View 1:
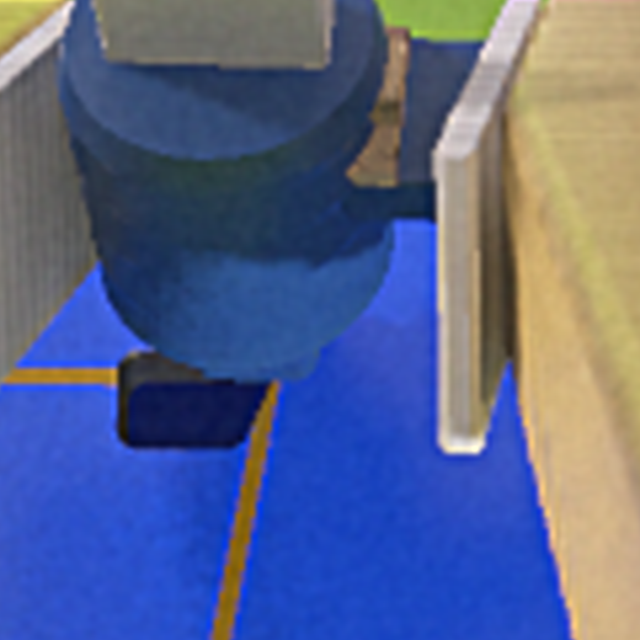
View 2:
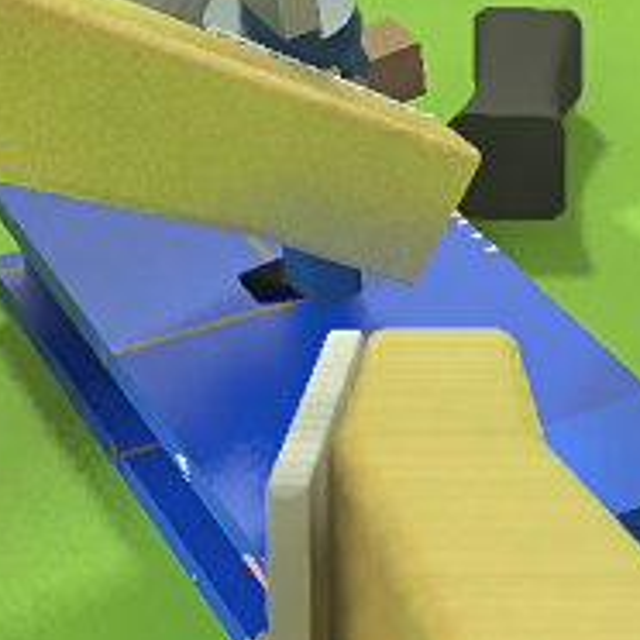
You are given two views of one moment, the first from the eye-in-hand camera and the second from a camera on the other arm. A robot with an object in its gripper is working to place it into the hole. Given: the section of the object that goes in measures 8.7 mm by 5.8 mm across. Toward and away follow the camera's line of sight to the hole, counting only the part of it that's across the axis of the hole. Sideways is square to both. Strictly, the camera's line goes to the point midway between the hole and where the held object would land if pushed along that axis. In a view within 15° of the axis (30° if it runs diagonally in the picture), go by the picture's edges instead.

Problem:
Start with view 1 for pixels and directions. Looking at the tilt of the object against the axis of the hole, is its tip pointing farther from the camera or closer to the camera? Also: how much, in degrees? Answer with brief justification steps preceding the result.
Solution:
If it were straight, the object would be seen about 35° from end-on
It's seen about 27° from end-on
Its upper end leans 35 - 27 = 8° closer to the camera, so its tip points farther from the camera
Answer: farther, 8°

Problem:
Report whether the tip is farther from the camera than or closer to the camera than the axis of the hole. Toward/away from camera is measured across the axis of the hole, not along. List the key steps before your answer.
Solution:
View 1: tip at (261,338), hole at (190,398)
View 2: tip at (323,282), hole at (276,282)
Let g be the gap along the axis, d the offset away from view 1's camera, and s the offset to the right in view 1
s ≈ 4.8 mm
In view 1 it looks 2.1 mm out along the axis: 0.56 g + 0.83 d - 0.02 s = 2.1
In view 2 it looks -0.4 mm out along the axis: 0.87 g + 0.34 d - 0.36 s = -0.4
Solving: g = 0.7 mm, d = 2.2 mm
Answer: farther

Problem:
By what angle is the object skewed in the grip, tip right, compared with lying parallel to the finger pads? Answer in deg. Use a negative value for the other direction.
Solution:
-6
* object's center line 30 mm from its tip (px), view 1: (227,73)
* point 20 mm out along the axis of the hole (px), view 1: (137,195)
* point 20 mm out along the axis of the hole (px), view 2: (265,115)
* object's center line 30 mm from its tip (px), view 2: (284,45)
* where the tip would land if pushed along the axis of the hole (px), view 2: (323,288)
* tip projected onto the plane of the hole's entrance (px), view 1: (262,344)

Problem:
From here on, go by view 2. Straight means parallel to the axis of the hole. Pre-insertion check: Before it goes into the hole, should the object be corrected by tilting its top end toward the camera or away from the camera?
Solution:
Its top end should be tilted 7° away from the camera.
